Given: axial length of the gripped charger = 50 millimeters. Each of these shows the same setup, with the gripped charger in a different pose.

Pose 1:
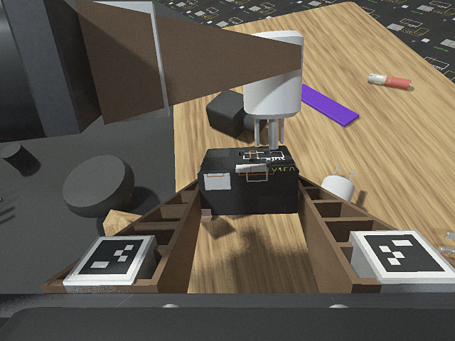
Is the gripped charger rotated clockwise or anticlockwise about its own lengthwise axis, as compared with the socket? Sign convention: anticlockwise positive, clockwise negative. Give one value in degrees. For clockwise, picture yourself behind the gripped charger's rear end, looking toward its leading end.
6

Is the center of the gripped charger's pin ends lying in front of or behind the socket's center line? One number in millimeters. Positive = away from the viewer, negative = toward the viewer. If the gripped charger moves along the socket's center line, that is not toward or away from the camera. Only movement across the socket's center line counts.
10.3

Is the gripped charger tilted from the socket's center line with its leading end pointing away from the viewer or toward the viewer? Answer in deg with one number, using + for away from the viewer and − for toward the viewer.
-1

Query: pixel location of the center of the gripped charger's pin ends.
(270, 145)

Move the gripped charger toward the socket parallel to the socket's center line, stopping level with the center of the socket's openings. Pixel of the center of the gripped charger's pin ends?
(270, 148)

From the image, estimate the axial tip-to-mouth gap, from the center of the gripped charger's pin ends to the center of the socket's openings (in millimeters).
1.5

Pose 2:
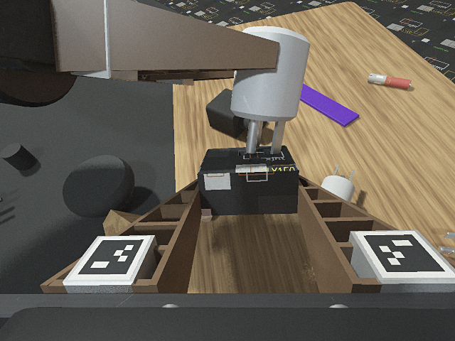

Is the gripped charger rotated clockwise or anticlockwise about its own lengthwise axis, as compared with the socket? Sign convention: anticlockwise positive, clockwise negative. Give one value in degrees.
-41

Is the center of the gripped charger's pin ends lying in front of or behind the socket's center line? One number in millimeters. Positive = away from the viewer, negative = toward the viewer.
-0.2

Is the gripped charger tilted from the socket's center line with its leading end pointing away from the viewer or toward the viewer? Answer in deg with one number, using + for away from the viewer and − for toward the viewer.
-5

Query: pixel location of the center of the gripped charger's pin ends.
(258, 151)

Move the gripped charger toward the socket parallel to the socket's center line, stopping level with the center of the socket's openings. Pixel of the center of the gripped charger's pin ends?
(258, 155)

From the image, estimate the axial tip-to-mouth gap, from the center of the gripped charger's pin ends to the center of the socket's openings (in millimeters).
2.0

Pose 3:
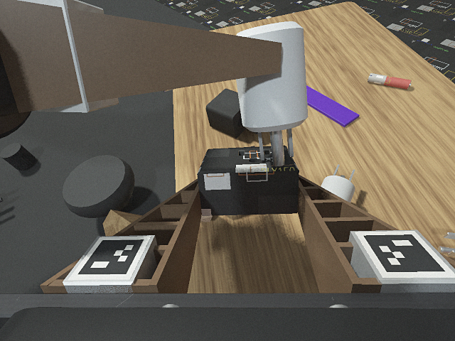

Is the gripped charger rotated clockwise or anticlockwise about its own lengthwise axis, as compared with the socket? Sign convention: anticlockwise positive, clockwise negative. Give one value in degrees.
-2

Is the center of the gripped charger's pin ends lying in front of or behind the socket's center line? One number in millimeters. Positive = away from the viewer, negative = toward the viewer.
-11.3

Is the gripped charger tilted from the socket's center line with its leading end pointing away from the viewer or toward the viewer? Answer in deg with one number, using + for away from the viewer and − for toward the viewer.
-1

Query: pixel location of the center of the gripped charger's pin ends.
(277, 160)

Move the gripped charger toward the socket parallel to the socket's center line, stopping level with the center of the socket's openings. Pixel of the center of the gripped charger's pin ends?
(277, 163)

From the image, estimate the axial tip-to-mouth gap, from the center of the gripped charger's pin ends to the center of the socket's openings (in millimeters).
1.5

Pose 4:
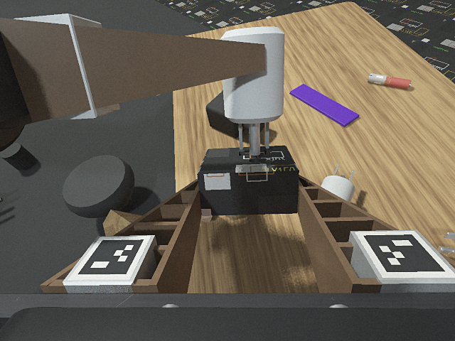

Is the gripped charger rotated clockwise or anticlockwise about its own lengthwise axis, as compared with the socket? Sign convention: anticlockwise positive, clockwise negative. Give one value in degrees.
0

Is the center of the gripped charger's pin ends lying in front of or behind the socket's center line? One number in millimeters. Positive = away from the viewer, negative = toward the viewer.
0.0

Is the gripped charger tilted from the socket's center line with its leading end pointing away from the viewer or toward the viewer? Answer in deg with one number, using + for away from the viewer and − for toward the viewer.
0

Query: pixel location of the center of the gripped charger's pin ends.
(254, 151)

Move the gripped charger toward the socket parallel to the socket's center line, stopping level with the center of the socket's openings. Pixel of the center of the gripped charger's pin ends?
(254, 155)

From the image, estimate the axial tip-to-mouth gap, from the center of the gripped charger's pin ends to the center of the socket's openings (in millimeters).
2.4

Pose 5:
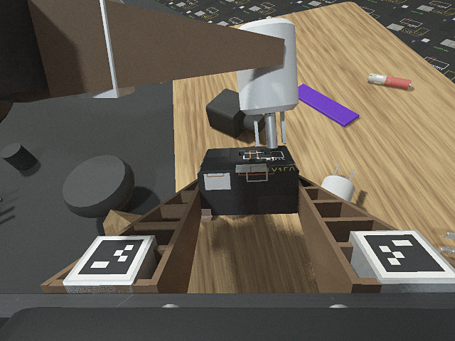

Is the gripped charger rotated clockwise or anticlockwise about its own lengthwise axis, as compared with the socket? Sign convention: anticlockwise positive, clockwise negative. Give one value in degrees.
-1

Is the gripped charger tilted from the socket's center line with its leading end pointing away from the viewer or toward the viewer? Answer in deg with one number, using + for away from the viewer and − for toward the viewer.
-8

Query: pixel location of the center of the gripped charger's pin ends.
(271, 146)

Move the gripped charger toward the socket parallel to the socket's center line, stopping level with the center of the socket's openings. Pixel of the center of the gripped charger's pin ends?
(271, 154)

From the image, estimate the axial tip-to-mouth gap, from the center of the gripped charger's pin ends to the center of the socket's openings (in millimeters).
4.3
